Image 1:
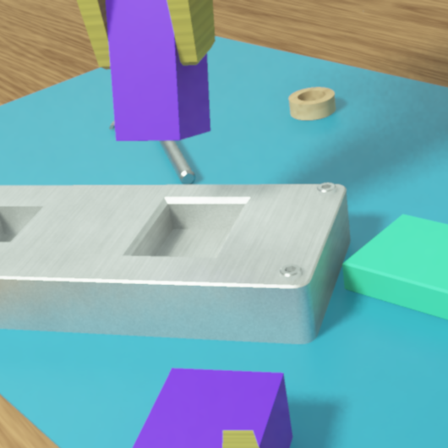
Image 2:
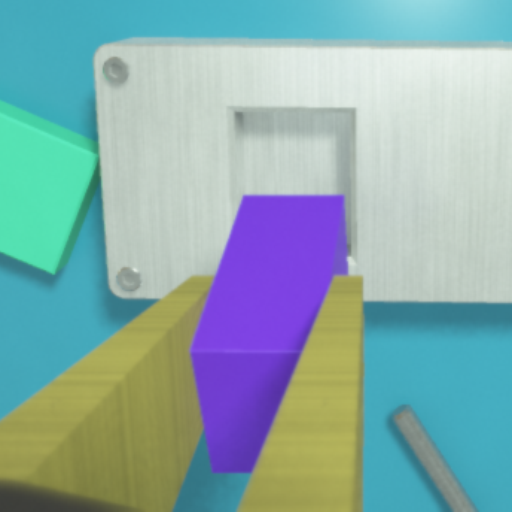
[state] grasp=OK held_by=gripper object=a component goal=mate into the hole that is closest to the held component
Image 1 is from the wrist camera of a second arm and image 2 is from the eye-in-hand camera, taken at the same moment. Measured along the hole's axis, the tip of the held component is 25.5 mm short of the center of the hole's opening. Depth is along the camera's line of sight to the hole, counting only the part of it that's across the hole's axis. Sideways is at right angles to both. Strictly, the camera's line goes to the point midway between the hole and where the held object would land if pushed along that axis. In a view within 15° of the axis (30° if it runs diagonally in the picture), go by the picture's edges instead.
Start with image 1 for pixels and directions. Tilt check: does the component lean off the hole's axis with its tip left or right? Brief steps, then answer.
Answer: Tip at (165, 136)
30 mm back along its center line: (158, 26)
If it were straight, that would be at (144, 32)
The difference has a component of 15.0 px right
At about 3.67 px/mm, that's 15.0 / 3.67 = 4.1 mm
Its rear end leans asin(4.1 / 30) = 8° that way, so its tip points left
Answer: left
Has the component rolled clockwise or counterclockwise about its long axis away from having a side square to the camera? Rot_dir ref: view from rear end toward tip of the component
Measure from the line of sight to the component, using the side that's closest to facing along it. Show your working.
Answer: Across its tip, its midline runs from (134, 136) to (196, 135)
Square to the camera, that would run from (132, 137) to (197, 134)
So it's rolled about 22° clockwise
Answer: clockwise
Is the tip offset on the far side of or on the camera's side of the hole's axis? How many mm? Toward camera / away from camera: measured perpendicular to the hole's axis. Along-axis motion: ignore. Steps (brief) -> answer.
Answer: Image 1: tip at (165, 136), hole at (188, 225)
Image 2: tip at (299, 251), hole at (292, 186)
Let g be the gap along the axis, d the offset away from image 1's camera, and s the offset to the right in image 1
s ≈ -1.8 mm
In image 1 it looks 26.2 mm out along the axis: 0.89 g + 0.46 d = 26.2
In image 2 it looks 7.3 mm across the axis (right is positive): 0.81 d - 0.59 s = 7.3
Solving: g = 25.5 mm, d = 7.7 mm
Answer: far side, 7.7 mm
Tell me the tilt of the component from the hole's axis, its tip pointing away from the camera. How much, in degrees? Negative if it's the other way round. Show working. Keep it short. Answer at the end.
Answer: If it were straight, the component would be seen about 68° from end-on
It's seen about 85° from end-on
Its rear end leans 85 - 68 = 17° away from the camera, so its tip points towards the camera
Answer: -17
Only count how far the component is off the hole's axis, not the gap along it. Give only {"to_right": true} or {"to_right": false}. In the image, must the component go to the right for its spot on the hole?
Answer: {"to_right": true}
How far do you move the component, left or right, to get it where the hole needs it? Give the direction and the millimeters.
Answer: 1.8 mm right
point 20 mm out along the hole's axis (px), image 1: (176, 163)
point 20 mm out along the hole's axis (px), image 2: (278, 211)
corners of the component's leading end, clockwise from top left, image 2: (243, 194), (344, 194), (350, 304), (257, 303)
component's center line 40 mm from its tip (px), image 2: (264, 407)
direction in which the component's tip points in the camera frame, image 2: [0.01, -0.51, 0.86]
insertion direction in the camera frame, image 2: [0.00, -0.21, 0.98]
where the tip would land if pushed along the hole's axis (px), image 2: (314, 214)
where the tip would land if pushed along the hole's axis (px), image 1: (180, 215)
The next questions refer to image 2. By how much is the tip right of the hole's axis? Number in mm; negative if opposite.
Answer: 7.1
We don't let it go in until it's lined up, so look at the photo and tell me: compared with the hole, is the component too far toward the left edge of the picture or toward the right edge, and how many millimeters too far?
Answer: Toward the right edge, 7.1 mm
